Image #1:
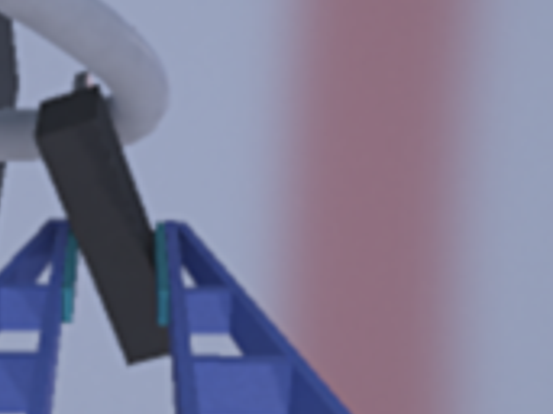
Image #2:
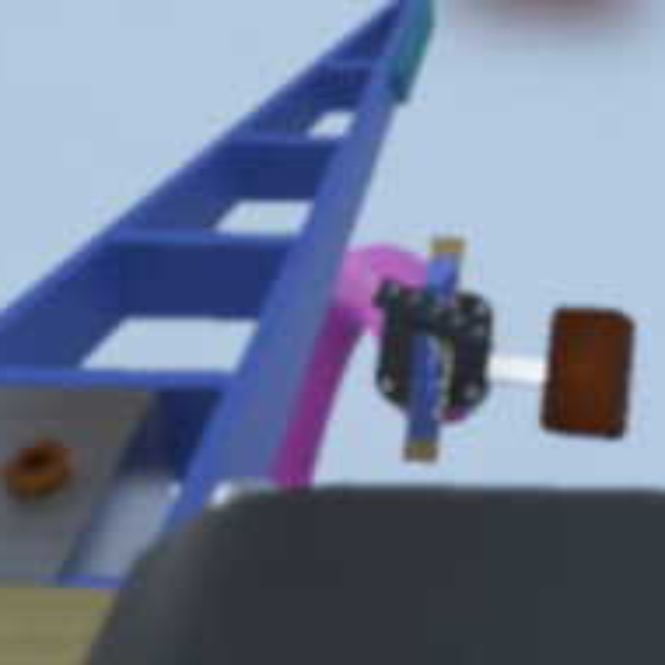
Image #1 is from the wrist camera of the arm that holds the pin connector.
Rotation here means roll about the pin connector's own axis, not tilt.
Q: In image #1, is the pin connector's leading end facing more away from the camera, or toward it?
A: Away
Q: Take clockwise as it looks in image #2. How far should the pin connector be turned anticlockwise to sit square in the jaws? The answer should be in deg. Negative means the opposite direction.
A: 19.4
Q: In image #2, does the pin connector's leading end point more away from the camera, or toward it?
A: Toward
